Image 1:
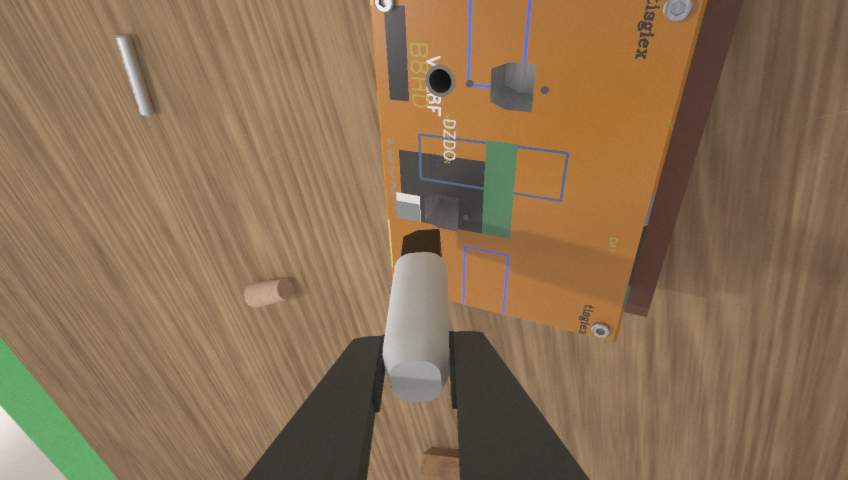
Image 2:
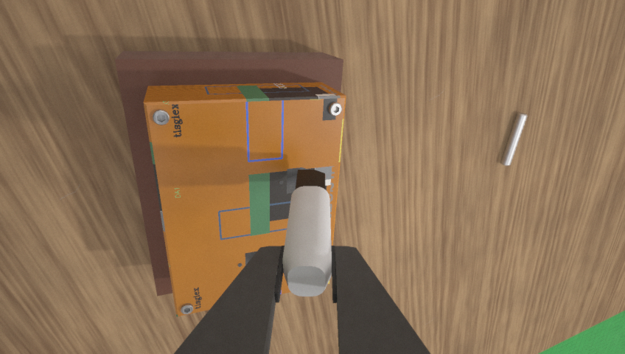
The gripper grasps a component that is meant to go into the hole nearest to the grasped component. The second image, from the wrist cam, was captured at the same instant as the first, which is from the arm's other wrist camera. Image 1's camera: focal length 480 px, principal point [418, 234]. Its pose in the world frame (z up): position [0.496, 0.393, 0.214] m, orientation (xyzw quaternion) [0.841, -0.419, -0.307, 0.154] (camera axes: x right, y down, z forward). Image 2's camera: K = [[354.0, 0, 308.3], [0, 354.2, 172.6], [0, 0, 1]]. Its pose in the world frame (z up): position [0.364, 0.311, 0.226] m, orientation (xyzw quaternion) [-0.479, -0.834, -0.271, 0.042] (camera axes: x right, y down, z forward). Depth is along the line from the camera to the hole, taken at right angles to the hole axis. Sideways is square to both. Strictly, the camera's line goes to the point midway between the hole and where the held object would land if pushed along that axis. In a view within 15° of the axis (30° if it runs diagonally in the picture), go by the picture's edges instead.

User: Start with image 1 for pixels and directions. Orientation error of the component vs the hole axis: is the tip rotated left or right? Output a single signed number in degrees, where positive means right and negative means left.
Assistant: -16
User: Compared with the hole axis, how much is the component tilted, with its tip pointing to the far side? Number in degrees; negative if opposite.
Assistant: 15
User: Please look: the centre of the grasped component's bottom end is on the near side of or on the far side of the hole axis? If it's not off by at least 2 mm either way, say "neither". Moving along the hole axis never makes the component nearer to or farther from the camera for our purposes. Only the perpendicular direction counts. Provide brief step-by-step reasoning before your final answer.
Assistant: Image 1: tip at [422, 246], hole at [441, 212]
Image 2: tip at [311, 181], hole at [299, 180]
Let g be the gap along the axis, d the offset away from image 1's camera, and s the offset to the right in image 1
s ≈ 1.7 mm
In image 1 it looks 12.3 mm out along the axis: 0.59 g + 0.8 d - 0.01 s = 12.3
In image 2 it looks 3.8 mm out along the axis: 0.53 g - 0.38 d - 0.76 s = 3.8
Solving: g = 13.5 mm, d = 5.4 mm
Answer: Far side
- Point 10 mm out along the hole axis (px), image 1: [430, 227]
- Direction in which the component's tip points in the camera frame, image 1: [0.03, -0.49, 0.87]
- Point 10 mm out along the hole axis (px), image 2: [305, 189]
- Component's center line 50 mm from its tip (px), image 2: [307, 264]
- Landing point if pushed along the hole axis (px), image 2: [301, 169]
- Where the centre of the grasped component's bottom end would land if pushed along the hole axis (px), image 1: [438, 225]
